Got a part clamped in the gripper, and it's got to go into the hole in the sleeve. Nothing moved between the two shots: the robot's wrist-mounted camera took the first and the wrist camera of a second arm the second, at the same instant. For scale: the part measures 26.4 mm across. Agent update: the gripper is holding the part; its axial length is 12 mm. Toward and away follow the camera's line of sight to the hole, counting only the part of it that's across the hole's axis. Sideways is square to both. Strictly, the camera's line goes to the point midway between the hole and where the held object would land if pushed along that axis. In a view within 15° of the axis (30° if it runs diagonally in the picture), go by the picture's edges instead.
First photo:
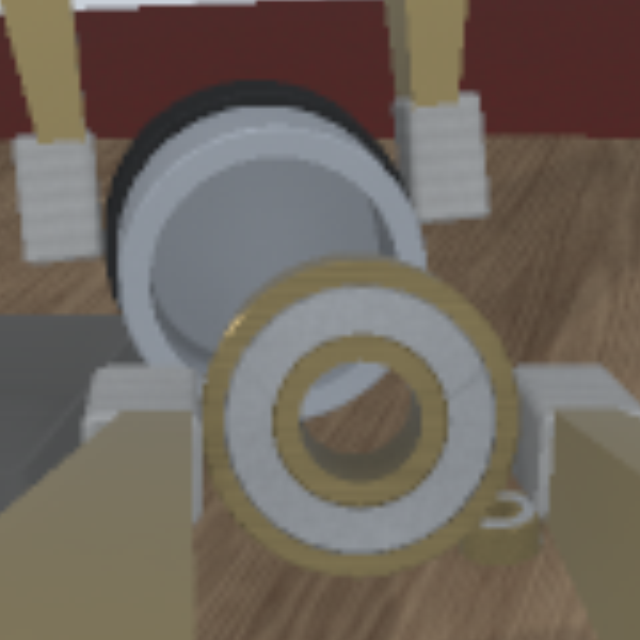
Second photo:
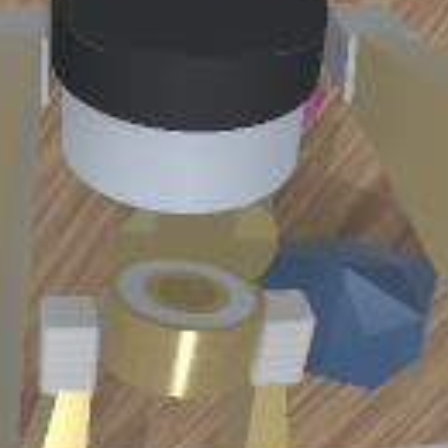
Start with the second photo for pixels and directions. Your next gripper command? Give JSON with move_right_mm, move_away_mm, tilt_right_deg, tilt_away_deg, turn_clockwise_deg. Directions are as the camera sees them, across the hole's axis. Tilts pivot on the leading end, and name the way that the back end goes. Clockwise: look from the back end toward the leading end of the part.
{"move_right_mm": -3.0, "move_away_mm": -3.2, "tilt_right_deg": 4, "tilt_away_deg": 13, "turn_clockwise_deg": 0}
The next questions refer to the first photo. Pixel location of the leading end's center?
[354, 399]
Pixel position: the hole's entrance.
[275, 280]
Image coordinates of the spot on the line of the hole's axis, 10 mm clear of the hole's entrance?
[286, 307]
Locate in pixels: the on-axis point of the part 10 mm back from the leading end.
[359, 417]
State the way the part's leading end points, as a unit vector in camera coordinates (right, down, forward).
[0.04, -0.05, 1.00]
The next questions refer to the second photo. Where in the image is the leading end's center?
[186, 291]
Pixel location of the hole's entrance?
[179, 145]
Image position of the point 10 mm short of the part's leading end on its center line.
[176, 342]
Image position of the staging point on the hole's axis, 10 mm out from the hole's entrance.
[175, 201]
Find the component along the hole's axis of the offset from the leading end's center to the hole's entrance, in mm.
30.5 mm
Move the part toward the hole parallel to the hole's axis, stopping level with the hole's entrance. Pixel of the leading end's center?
[201, 134]
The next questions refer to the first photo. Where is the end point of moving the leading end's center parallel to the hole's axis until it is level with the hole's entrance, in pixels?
[308, 301]
